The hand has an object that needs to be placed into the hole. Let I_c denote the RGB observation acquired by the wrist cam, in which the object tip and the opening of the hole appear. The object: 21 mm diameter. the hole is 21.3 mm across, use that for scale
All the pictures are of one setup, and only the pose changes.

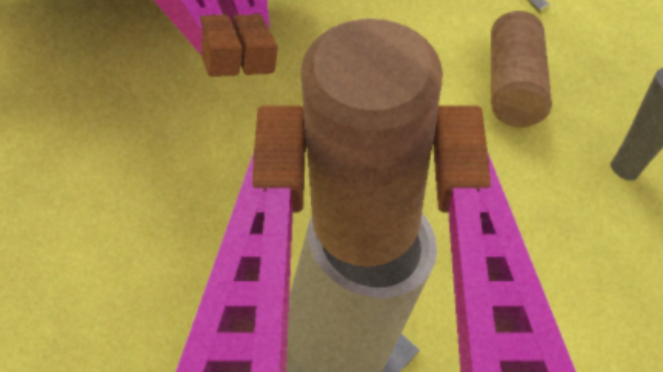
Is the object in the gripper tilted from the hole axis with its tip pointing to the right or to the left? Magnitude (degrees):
Right, 7.9 deg

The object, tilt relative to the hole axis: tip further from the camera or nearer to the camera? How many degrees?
Further, 11.1 deg

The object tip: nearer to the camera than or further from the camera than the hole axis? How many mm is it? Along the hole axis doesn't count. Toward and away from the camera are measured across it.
Nearer, 3.5 mm
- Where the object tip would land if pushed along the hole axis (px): (356, 246)
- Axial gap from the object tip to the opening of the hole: 9.4 mm

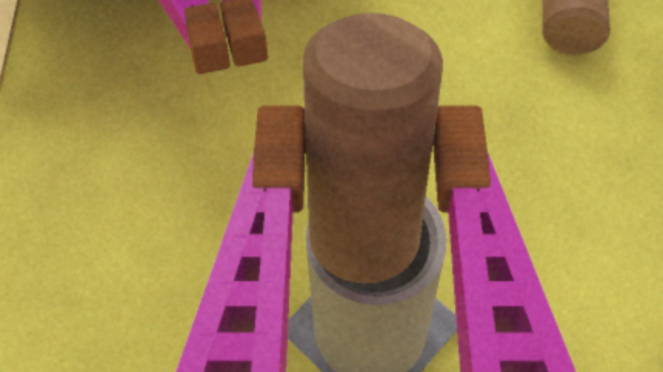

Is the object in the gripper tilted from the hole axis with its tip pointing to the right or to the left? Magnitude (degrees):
Left, 0.4 deg

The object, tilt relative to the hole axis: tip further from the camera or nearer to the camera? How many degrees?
Nearer, 8.2 deg

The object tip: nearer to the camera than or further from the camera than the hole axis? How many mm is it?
Nearer, 1.5 mm
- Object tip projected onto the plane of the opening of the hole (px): (364, 243)
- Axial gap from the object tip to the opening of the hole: 1.4 mm

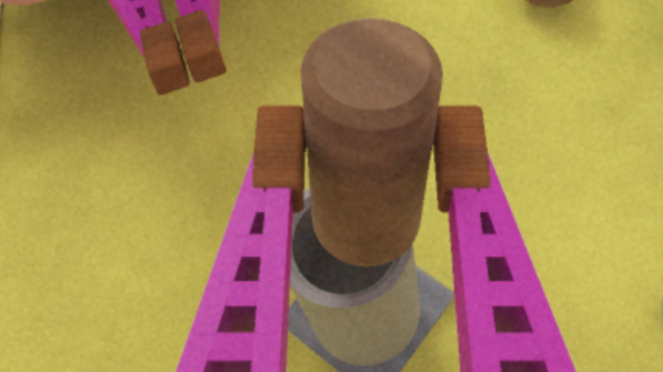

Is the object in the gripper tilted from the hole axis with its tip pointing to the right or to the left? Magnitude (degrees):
Left, 7.2 deg

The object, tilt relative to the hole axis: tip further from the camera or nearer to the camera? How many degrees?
Nearer, 3.3 deg

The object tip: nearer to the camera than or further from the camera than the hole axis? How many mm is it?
Further, 0.8 mm
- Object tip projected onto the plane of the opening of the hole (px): (368, 228)
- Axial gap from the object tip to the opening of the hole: 4.3 mm

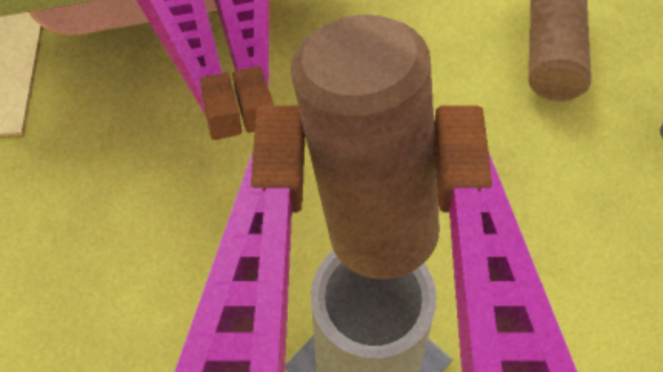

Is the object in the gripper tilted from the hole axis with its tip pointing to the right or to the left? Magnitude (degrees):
Right, 7.7 deg

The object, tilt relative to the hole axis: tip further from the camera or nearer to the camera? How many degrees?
Nearer, 5.9 deg

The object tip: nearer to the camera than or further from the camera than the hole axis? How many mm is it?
Further, 1.8 mm
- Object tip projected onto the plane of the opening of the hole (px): (379, 287)
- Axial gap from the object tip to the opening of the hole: 25.8 mm

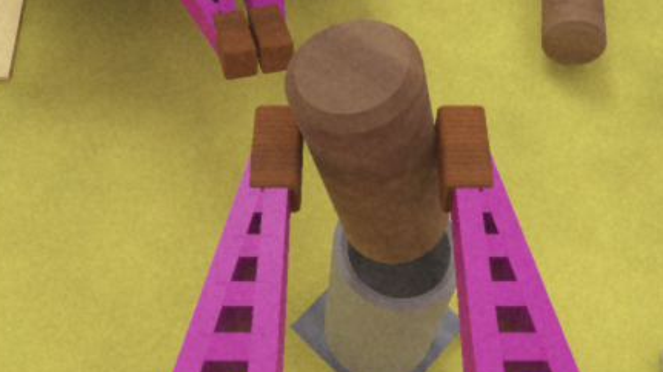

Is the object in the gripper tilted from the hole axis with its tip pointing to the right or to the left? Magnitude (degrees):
Right, 13.7 deg

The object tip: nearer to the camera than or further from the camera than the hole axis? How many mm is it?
Further, 1.5 mm
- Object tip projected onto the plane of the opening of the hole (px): (391, 235)
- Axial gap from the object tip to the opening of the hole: 8.6 mm

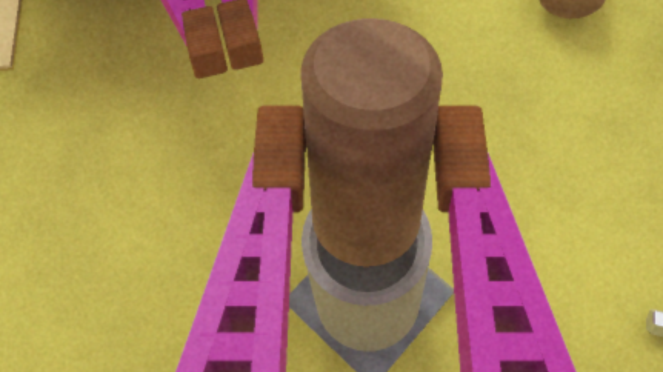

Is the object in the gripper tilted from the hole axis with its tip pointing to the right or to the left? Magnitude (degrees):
Left, 1.5 deg

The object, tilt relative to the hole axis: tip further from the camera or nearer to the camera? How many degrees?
Nearer, 8.0 deg

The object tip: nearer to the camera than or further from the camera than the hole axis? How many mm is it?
0.0 mm
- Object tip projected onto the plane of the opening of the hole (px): (366, 239)
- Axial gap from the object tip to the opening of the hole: 11.7 mm

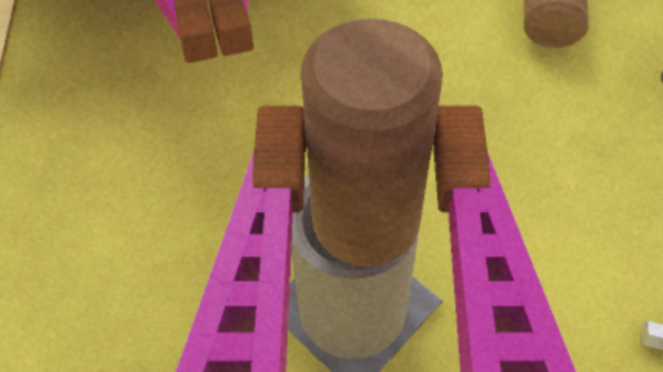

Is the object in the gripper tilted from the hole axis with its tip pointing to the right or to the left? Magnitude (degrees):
0.0 deg

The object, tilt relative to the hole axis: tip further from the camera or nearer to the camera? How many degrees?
0.0 deg

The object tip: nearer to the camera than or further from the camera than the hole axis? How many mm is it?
Nearer, 4.1 mm
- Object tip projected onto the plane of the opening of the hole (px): (365, 233)
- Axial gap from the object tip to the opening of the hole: 5.9 mm
